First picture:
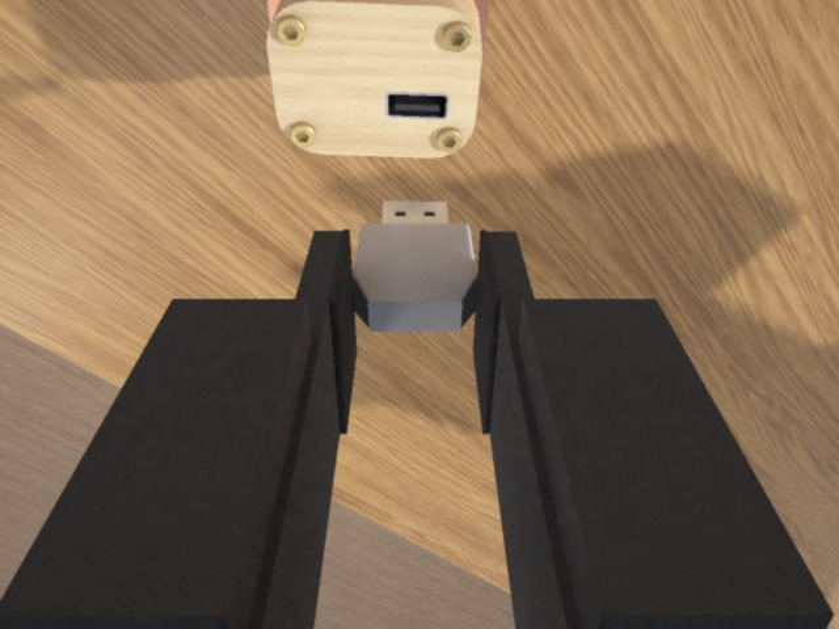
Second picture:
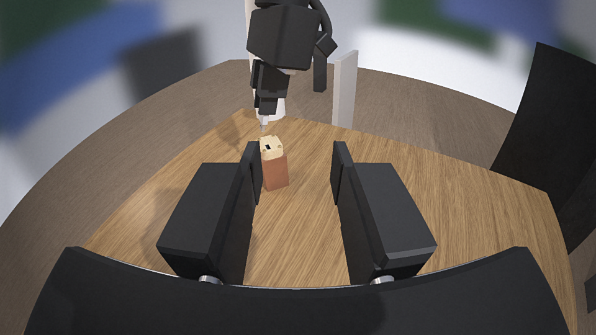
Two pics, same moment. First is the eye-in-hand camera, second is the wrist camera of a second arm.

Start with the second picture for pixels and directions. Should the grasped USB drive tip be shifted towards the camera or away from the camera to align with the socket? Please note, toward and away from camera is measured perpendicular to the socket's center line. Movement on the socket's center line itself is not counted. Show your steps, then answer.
The second picture: leading end at (262, 130), socket at (267, 146)
The first picture: leading end at (415, 211), socket at (417, 105)
Let g be the gap along the axis, d the offset away from the second picture's camera, and s the offset to the right in the second picture
s ≈ -4.6 mm
In the second picture it looks 24.5 mm out along the axis: 0.83 g + 0.56 d = 24.5
In the first picture it looks 0.2 mm across the axis (right is positive): -0.98 d + 0.19 s = 0.2
Solving: g = 30.3 mm, d = -1.1 mm
Final answer: away
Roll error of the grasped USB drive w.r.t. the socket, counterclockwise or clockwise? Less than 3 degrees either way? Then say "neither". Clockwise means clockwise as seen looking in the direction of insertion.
neither
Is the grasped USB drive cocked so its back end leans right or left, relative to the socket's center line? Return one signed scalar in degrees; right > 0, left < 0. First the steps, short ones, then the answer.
Leading end at (262, 130)
20 mm back along its center line: (263, 116)
If it were straight, that would be at (260, 117)
The difference has a component of 3.5 px right
At about 0.75 px/mm, that's 3.5 / 0.75 = 4.7 mm
Its back end leans asin(4.7 / 20) = 14° that way, so its leading end points left
Final answer: 14
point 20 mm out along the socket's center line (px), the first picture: (415, 159)
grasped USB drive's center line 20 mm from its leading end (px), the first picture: (415, 263)
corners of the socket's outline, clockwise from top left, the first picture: (387, 93), (447, 95), (445, 117), (387, 115)
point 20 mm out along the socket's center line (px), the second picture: (266, 135)
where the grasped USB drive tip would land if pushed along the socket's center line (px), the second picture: (264, 147)
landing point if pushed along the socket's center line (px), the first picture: (417, 125)
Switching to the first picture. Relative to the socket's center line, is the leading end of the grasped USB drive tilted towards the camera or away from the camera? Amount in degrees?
14 degrees away
